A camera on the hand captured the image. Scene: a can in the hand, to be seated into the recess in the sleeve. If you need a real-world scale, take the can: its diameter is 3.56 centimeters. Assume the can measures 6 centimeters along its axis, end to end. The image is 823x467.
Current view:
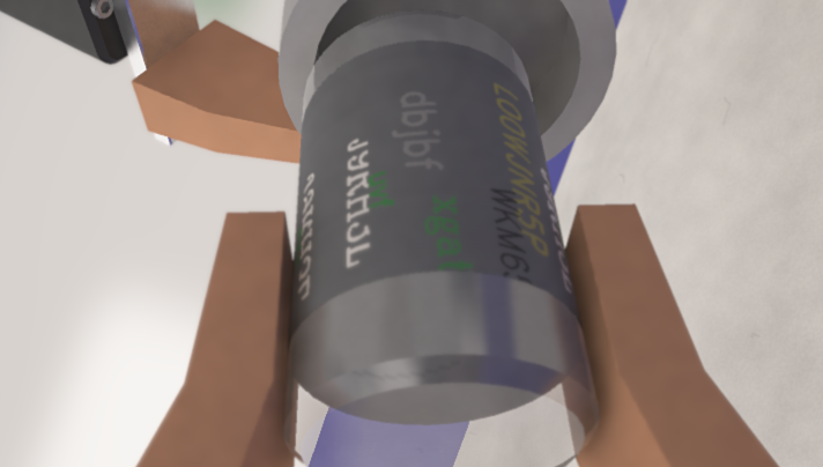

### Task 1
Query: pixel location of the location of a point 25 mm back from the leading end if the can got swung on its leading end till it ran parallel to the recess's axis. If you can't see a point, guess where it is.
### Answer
(424, 218)

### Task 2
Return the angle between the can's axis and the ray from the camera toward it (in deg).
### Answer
40°

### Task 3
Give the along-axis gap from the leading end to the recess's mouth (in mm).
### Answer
1 mm

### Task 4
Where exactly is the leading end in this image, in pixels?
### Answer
(415, 100)

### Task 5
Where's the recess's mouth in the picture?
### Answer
(446, 80)

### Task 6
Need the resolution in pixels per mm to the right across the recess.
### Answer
6.4

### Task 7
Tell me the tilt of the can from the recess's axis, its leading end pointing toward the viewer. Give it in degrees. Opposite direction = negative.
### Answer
0

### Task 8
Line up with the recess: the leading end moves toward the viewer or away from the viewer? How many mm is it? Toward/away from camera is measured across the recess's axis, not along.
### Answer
Toward, 2 mm

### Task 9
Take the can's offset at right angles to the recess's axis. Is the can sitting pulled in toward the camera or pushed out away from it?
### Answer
Pushed out away from the camera, 2 mm.

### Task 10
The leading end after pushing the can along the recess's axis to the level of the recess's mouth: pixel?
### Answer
(415, 95)

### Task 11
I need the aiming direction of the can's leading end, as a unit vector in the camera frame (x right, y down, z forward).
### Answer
[-0.03, -0.80, 0.60]

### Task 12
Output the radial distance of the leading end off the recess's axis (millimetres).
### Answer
6 mm
